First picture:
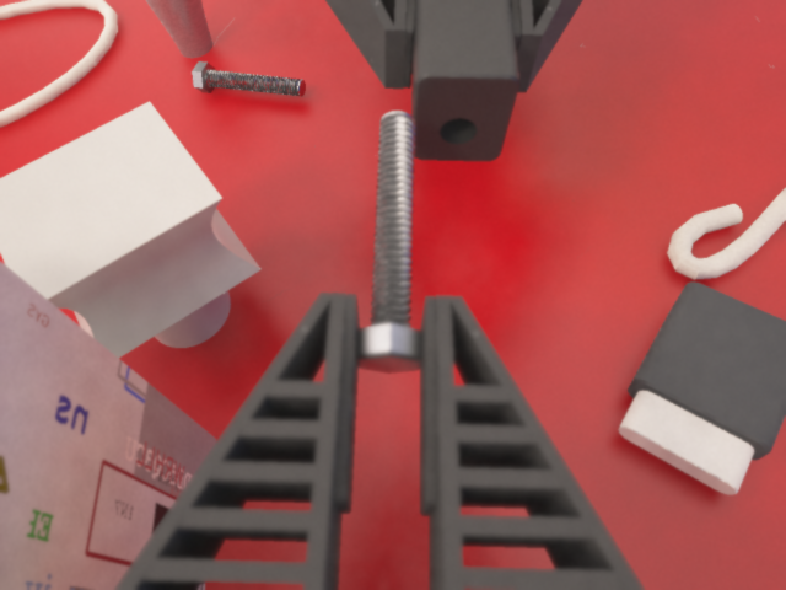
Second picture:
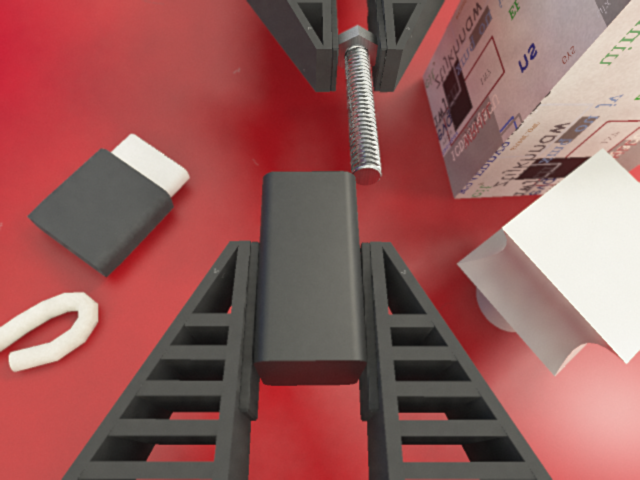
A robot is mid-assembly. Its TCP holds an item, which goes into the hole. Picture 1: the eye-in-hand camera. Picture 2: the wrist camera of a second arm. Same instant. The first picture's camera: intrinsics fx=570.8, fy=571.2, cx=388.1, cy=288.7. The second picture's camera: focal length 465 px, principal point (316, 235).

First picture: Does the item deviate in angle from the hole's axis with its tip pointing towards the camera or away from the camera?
towards

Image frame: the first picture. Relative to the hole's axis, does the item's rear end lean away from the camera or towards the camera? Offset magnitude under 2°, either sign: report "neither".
away

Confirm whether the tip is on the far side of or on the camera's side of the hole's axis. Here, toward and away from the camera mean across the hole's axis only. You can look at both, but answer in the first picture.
camera's side

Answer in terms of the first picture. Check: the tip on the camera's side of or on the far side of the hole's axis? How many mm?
camera's side, 6.4 mm

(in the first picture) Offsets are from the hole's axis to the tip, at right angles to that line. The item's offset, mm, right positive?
-10.3 mm

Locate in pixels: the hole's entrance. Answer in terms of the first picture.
(458, 131)

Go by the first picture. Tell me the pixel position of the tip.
(397, 121)

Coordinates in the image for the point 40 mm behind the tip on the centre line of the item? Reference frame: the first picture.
(389, 355)

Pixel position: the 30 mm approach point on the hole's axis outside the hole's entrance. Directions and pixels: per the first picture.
(464, 281)

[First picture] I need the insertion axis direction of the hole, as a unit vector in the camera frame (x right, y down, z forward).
[0.02, -0.89, 0.46]

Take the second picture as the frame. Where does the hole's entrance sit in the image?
(310, 206)

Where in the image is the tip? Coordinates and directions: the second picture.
(366, 176)

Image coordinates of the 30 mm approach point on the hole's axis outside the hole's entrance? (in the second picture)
(309, 94)

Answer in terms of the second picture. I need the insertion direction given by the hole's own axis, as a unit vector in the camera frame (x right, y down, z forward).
[0.01, 0.89, -0.46]

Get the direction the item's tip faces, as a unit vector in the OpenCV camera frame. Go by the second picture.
[0.00, 0.84, -0.54]

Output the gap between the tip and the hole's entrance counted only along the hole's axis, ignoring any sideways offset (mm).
3.3 mm

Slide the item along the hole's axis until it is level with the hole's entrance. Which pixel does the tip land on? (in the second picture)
(367, 191)

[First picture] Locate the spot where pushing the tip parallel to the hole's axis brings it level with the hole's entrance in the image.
(398, 106)
